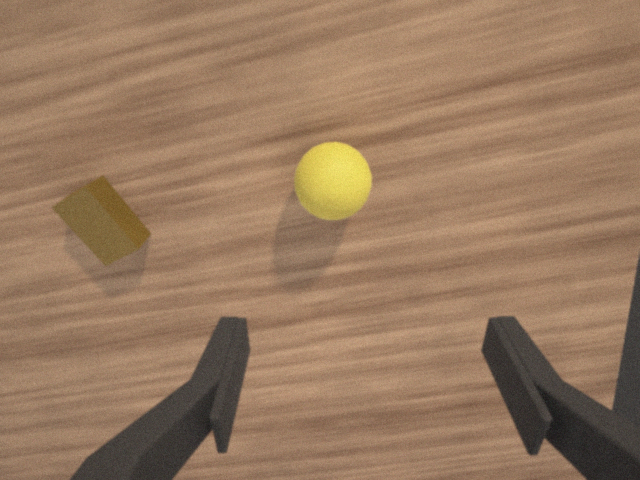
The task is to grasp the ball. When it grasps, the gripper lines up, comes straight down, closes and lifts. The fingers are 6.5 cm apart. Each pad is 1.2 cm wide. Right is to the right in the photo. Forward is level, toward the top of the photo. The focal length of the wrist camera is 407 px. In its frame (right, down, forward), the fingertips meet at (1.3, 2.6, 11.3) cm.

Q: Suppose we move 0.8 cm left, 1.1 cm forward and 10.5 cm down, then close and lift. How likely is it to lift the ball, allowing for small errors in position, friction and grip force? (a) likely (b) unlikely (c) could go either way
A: a

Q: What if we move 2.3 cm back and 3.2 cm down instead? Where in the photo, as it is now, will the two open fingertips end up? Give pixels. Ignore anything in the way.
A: (268, 321) and (443, 321)

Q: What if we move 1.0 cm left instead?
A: (214, 333) and (448, 333)

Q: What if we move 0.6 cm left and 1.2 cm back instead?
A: (232, 363) and (455, 364)

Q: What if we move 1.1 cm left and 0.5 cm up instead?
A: (204, 346) and (449, 346)
